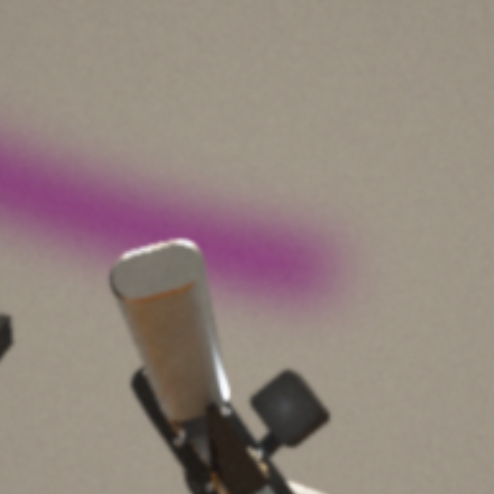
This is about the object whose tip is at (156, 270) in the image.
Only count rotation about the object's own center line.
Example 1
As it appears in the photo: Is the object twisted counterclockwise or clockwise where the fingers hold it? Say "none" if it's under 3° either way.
clockwise
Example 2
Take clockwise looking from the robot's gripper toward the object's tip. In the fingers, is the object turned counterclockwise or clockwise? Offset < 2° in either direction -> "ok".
counterclockwise
